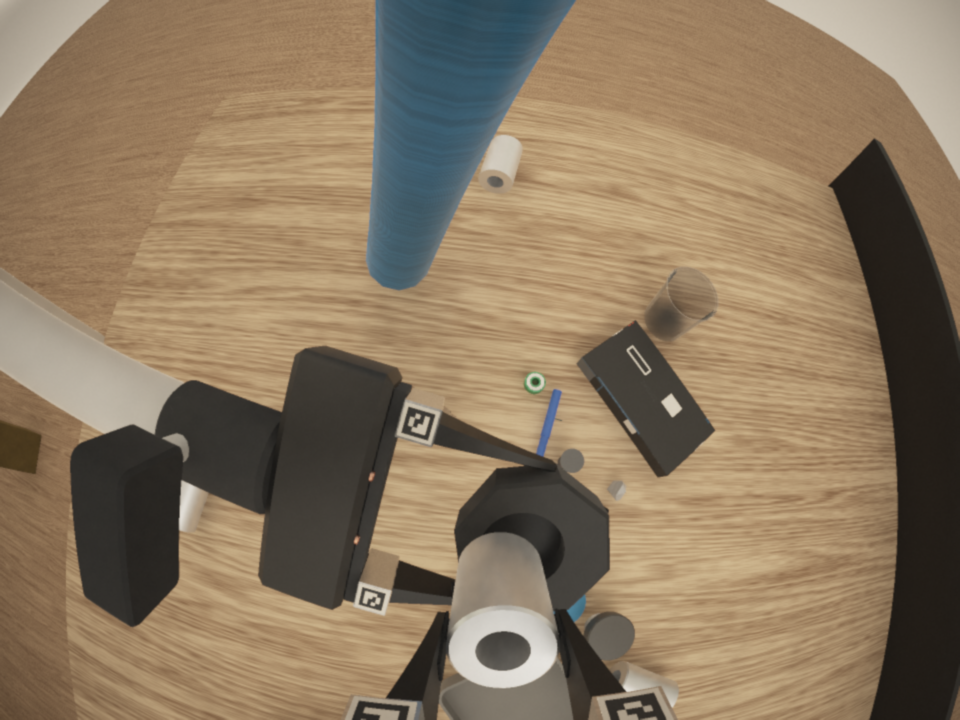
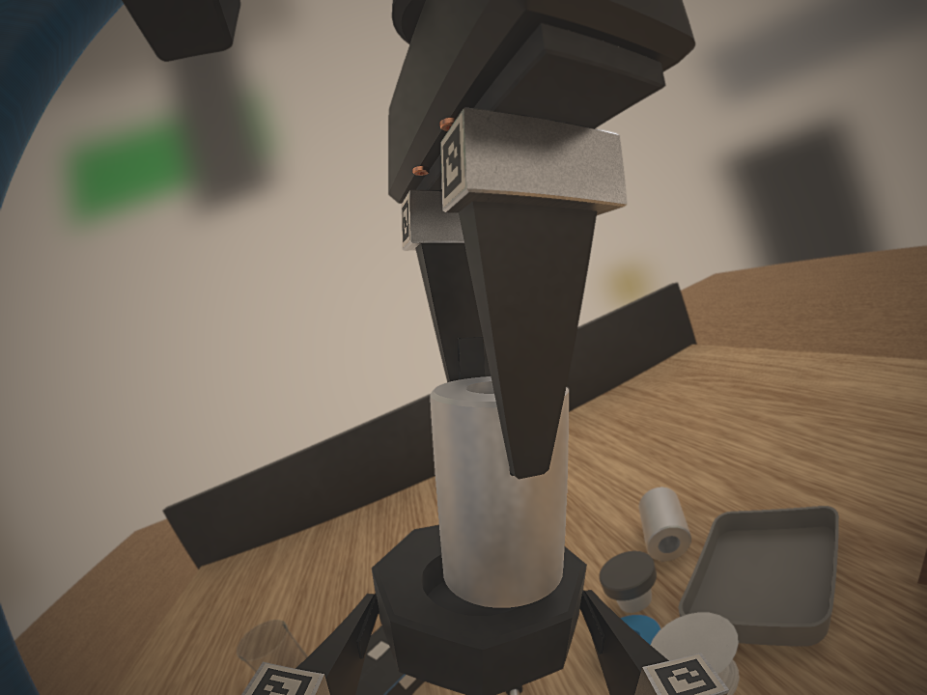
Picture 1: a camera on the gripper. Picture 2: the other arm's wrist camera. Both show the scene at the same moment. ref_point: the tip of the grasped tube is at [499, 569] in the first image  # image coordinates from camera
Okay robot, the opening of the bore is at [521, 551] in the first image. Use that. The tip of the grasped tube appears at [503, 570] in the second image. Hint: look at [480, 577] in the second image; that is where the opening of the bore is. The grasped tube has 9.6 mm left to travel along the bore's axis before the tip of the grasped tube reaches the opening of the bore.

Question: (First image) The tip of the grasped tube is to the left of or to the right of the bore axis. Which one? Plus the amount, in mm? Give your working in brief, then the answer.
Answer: Tip at [499, 569], bore at [521, 551]
Gap along the axis ≈ 9.6 mm
Pushed straight in, it lands at [500, 559]
Its miss has a component of 22.2 px to the left
Scale that way ≈ 2.13 px/mm
Offset = 22.2 / 2.13 = 10.4 mm
Final answer: Left, 10.4 mm
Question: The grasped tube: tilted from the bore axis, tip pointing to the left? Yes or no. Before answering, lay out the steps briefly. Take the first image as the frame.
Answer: Tip at [499, 569]
50 mm back along its center line: [502, 634]
If it were straight, that would be at [498, 636]
The difference has a component of 4.3 px to the right
At about 2.87 px/mm, that's 4.3 / 2.87 = 1.5 mm
Its tail end leans asin(1.5 / 50) = 2° that way, so its tip points to the left
Final answer: Yes
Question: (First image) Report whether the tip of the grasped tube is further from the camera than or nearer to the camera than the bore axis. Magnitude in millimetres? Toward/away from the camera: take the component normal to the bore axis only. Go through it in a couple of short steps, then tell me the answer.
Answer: The first image: tip at [499, 569], bore at [521, 551]
The second image: tip at [503, 570], bore at [480, 577]
Let g be the gap along the axis, d the offset away from the first image's camera, and s the offset to the right in the first image
s ≈ -10.4 mm
In the first image it looks 7.4 mm out along the axis: 0.47 g + 0.88 d + 0.05 s = 7.4
In the second image it looks 2.3 mm out along the axis: 0.78 g + 0.22 d + 0.58 s = 2.3
Solving: g = 9.6 mm, d = 3.9 mm
Final answer: Further, 3.9 mm
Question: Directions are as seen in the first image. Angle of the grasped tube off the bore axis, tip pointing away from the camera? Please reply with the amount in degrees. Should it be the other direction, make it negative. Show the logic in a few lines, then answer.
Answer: Tip at [499, 569]
50 mm back along its center line: [502, 634]
If it were straight, that would be at [498, 636]
The difference has a component of 2.4 px nearer to the camera
At about 2.08 px/mm, that's 2.4 / 2.08 = 1.2 mm
Its tail end leans asin(1.2 / 50) = 1° that way, so its tip points further from the camera
Final answer: 1
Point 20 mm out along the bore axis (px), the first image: [523, 572]
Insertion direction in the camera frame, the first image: [0.03, -0.05, 1.00]
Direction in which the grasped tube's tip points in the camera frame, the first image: [0.00, -0.03, 1.00]
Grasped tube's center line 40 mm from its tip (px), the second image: [501, 456]
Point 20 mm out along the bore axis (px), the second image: [480, 530]
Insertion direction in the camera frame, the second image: [0.01, 0.99, 0.13]
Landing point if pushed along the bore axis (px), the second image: [502, 592]
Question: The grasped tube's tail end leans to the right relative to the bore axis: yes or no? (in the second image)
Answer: No
